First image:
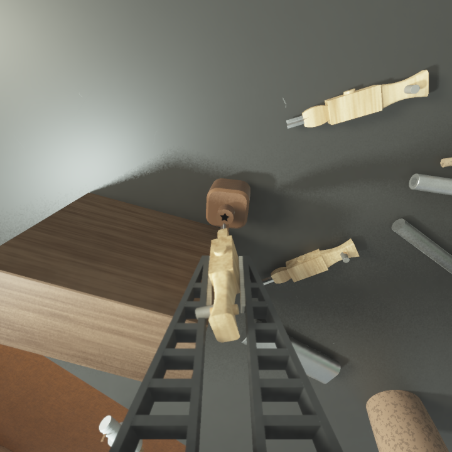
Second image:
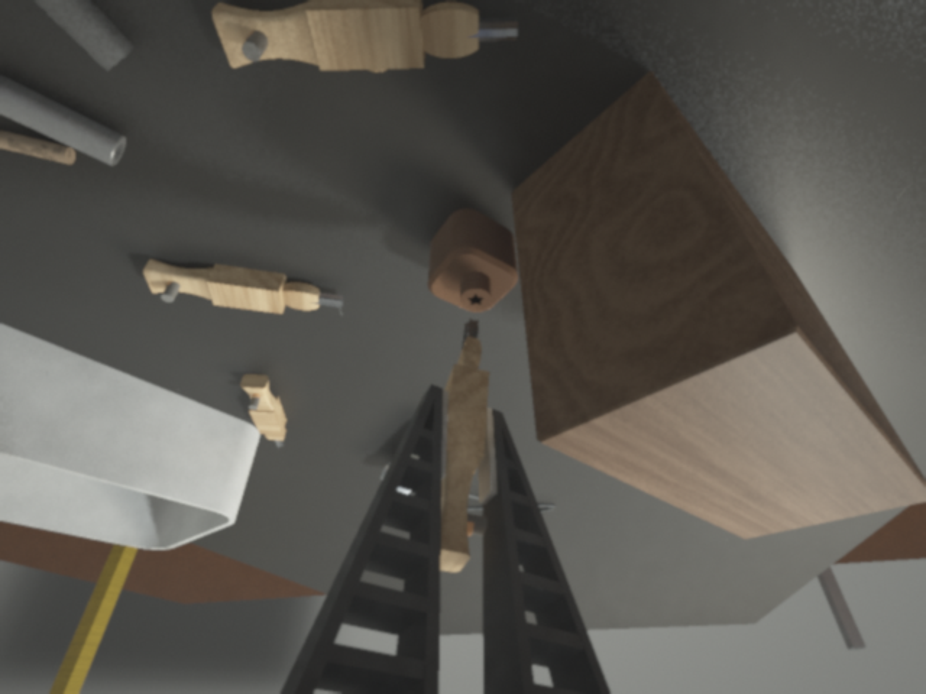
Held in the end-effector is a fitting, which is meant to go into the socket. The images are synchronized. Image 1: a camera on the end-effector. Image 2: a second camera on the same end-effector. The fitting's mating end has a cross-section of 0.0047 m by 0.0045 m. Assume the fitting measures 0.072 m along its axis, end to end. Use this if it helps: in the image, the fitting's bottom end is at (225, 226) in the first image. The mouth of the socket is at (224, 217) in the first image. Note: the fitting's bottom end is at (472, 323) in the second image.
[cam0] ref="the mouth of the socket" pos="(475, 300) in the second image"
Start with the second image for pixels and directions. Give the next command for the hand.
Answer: Swing the fitting's rear end 5° to the right and 4° away from the viewer, pivoting on its tip. Roll it 20° clockwise, as seen from its rear end. Move the fitting 1.2 mm to the right and 1.0 mm away from the viewer. Then guide it straight in.
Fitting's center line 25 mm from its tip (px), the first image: (224, 250)
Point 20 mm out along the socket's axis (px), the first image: (220, 233)
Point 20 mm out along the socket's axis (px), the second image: (476, 347)
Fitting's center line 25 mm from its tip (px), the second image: (465, 385)
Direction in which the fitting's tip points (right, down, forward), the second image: [0.09, -0.74, 0.67]
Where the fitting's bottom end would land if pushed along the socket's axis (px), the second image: (472, 298)
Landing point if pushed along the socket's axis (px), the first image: (227, 218)
